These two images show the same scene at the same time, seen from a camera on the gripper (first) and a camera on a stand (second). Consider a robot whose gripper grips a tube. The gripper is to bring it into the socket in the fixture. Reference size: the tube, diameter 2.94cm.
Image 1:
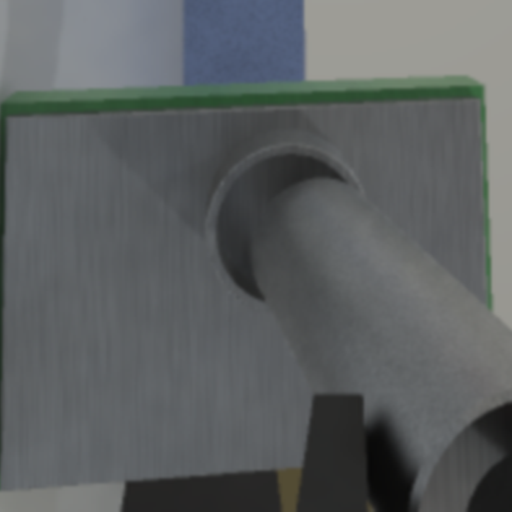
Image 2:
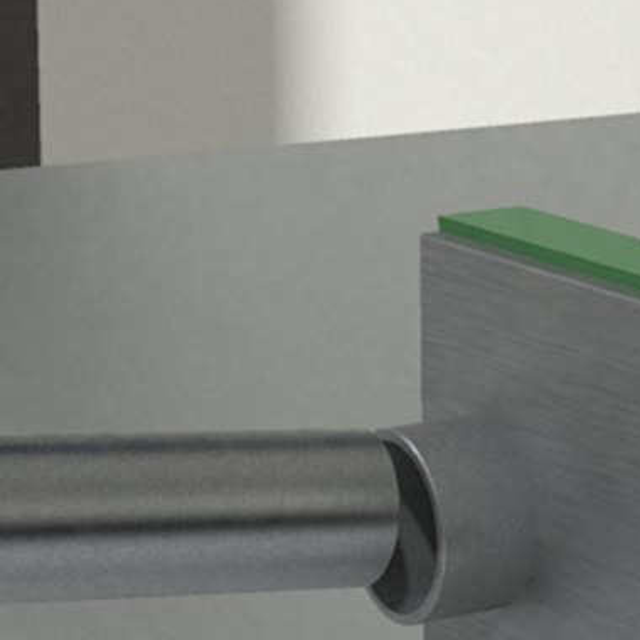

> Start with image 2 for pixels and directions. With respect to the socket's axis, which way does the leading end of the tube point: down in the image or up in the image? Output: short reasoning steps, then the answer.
Leading end at x=358, y=507
50 mm back along its center line: x=110, y=515
If it were straight, that would be at x=109, y=550
The difference has a component of 34.3 px up in the image
At about 5.7 px/mm, that's 34.3 / 5.7 = 6.0 mm
Its tail end leans asin(6.0 / 50) = 7° that way, so its leading end points down in the image
So: Down

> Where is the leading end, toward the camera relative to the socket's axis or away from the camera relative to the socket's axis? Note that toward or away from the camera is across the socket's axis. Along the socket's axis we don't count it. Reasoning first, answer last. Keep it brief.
Image 2: leading end at x=358, y=507, socket at x=393, y=527
Image 1: leading end at x=317, y=248, socket at x=289, y=229
Let g be the gap along the axis, d the offset away from image 2's camera, and s the offset downward in image 2
s ≈ -4.7 mm
In image 2 it looks 5.6 mm out along the axis: 0.88 g + 0.47 d = 5.6
In image 1 it looks 5.4 mm out along the axis: 0.27 g - 0.96 d + 0.06 s = 5.4
Solving: g = 8.3 mm, d = -3.6 mm
So: Toward

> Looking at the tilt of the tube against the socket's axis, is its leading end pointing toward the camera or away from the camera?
Away
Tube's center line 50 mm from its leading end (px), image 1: x=383, y=333
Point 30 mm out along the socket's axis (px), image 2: x=248, y=552
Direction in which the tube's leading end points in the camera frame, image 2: [0.80, 0.05, 0.60]
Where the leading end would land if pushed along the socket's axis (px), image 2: x=398, y=500
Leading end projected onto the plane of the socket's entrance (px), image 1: x=314, y=237
